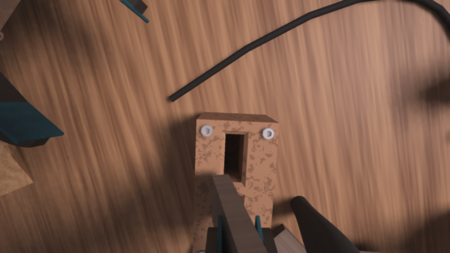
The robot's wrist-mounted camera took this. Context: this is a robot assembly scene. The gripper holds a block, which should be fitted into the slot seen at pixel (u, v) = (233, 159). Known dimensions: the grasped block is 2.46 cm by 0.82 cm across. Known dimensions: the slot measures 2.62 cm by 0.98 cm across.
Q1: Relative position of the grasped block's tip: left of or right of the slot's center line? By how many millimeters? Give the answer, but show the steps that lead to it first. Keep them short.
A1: Leading end at [220, 197], slot at [233, 159]
Gap along the axis ≈ 8.1 mm
Pushed straight in, it lands at [220, 190]
Its miss has a component of 13.9 px left
Scale that way ≈ 1.9 px/mm
Offset = 13.9 / 1.9 = 7.3 mm
Answer: left, 7.3 mm
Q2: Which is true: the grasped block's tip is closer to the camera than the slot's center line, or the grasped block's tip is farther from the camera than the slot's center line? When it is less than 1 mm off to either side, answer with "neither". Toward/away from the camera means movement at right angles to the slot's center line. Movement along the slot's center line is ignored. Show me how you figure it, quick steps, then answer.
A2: Leading end at [220, 197], slot at [233, 159]
Gap along the axis ≈ 8.1 mm
Pushed straight in, it lands at [220, 190]
Its miss has a component of 30.8 px farther from the camera
Scale that way ≈ 1.83 px/mm
Offset = 30.8 / 1.83 = 16.8 mm
Answer: farther
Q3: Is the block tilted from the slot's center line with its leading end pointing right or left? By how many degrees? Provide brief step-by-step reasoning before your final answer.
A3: Leading end at [220, 197]
30 mm back along its center line: [233, 237]
If it were straight, that would be at [218, 231]
The difference has a component of 15.3 px right
At about 2.65 px/mm, that's 15.3 / 2.65 = 5.8 mm
Its tail end leans asin(5.8 / 30) = 11° that way, so its leading end points left
Answer: left, 11°
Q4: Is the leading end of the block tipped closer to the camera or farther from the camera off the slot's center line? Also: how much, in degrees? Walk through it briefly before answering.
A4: If it were straight, the block would be seen about 25° from end-on
It's seen about 31° from end-on
Its tail end leans 31 - 25 = 6° farther from the camera, so its leading end points closer to the camera
Answer: closer, 6°
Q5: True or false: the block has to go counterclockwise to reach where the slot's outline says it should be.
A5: False.
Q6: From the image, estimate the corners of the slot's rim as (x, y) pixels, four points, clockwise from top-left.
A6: [225, 134], [244, 135], [241, 183], [223, 183]
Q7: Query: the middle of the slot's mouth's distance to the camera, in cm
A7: 12.8 cm
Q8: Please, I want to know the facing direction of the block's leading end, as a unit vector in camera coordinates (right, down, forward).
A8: [-0.19, -0.23, 0.95]
